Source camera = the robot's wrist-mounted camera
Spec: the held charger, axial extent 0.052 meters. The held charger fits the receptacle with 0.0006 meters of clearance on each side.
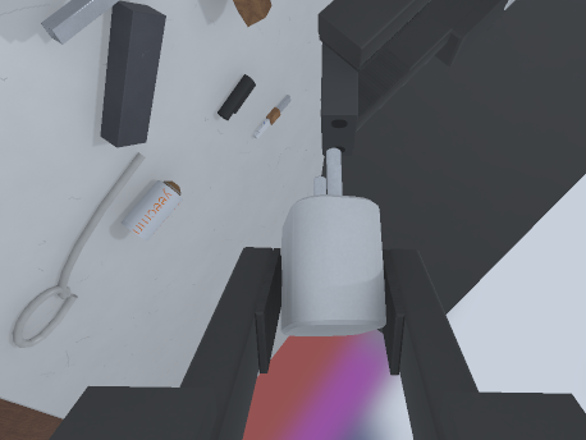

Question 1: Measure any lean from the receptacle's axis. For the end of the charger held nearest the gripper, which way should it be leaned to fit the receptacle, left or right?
left

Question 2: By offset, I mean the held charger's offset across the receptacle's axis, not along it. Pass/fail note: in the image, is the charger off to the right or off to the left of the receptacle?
Off to the left

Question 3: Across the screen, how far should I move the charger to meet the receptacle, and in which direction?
4 mm to the right

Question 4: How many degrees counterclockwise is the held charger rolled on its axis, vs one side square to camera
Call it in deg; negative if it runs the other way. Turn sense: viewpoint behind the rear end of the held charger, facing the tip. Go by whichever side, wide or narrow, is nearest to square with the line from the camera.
-14

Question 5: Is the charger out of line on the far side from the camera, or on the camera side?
On the camera side, 5 mm.

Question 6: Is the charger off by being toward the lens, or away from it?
Toward the lens, 5 mm.

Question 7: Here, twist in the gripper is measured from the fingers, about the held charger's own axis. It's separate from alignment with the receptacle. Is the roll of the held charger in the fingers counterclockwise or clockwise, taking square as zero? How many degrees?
clockwise, 14°

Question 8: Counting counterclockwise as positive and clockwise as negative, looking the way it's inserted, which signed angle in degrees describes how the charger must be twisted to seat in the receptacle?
14°

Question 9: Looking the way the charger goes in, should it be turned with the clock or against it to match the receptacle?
Against it

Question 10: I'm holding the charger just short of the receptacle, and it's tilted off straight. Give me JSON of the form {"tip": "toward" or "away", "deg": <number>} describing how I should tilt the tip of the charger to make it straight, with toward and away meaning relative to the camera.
{"tip": "toward", "deg": 5}

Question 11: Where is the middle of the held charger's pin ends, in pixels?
[326, 165]

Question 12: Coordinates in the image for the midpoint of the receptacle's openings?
[338, 137]

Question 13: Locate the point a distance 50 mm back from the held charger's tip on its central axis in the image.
[330, 322]

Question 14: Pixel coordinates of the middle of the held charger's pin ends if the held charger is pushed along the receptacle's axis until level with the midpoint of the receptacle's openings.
[326, 130]

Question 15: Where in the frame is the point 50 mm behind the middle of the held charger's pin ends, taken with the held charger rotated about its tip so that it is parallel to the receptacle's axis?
[323, 323]

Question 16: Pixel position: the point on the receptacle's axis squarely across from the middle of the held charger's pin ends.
[338, 171]
